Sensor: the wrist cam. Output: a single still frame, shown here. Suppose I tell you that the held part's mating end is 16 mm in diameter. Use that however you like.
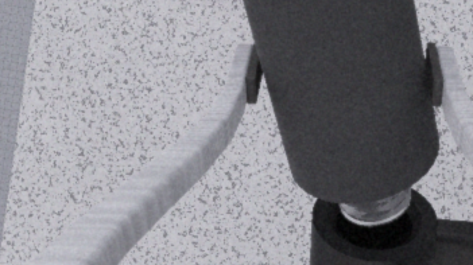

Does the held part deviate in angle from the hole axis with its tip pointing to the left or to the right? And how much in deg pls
14° right
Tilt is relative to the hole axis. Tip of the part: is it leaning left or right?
Right.
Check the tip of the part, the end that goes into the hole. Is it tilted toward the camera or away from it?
Away from it
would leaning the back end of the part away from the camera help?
yes
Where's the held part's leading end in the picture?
(375, 201)
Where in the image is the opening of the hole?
(374, 216)
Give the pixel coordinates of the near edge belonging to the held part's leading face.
(373, 226)
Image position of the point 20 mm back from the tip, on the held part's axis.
(359, 129)
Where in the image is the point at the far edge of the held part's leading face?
(377, 178)
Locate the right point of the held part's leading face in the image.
(408, 199)
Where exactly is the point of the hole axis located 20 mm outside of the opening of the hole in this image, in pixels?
(382, 139)
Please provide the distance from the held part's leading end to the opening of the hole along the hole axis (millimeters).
2
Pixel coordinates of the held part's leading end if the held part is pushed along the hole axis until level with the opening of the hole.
(374, 208)
